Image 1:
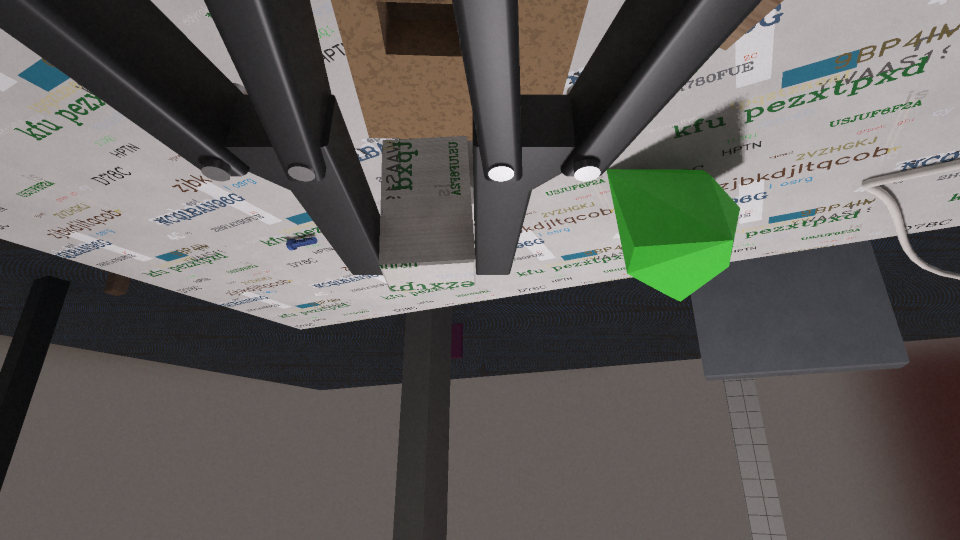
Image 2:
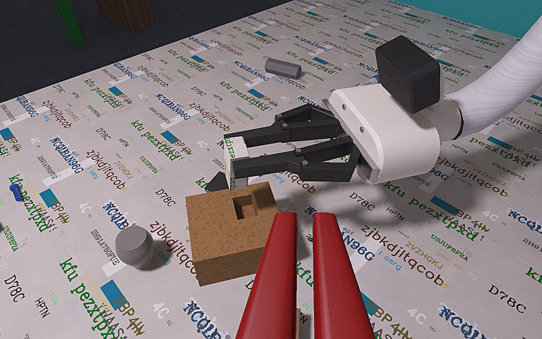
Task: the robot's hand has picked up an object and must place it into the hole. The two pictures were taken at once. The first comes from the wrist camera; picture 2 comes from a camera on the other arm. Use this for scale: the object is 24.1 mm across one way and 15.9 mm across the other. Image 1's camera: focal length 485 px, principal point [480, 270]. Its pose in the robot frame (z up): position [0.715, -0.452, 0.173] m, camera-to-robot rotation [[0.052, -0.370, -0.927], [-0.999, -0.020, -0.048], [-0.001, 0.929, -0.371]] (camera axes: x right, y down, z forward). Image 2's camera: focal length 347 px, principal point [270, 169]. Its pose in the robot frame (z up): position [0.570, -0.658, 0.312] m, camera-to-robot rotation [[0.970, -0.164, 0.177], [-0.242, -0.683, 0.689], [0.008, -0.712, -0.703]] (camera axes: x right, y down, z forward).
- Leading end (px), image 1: [427, 154]
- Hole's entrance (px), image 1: [425, 31]
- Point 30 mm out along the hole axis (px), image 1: [421, 106]
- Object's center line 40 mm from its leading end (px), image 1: [430, 274]
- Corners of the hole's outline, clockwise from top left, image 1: [376, 1], [470, 4], [469, 56], [385, 54]
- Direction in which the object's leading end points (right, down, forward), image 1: [-0.07, -0.90, 0.44]
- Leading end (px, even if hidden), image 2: [235, 179]
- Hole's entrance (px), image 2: [244, 206]
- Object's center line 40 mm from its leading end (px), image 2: [236, 147]
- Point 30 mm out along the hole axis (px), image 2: [243, 186]
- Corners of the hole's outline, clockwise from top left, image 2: [232, 198], [251, 194], [258, 215], [237, 219]
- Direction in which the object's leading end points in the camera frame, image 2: [-0.10, 0.68, 0.73]
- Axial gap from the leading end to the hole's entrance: 42.1 mm
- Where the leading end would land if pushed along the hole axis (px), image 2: [238, 209]
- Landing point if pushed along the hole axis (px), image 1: [432, 48]
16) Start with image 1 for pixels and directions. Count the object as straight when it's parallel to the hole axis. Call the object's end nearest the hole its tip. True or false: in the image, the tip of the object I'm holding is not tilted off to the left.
False
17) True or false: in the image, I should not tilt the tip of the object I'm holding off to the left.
True
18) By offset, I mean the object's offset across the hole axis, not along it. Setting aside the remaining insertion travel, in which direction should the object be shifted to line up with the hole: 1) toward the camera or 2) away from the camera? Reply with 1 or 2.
1
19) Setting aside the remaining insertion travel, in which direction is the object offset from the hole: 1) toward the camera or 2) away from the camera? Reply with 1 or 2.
2
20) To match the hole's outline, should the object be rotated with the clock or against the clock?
with
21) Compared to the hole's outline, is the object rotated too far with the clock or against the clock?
against
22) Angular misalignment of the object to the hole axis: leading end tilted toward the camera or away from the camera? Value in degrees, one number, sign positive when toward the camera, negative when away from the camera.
-5
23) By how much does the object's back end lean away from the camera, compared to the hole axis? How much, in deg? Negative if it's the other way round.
-5
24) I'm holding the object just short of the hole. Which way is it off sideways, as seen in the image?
Right.
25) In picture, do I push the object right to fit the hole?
No
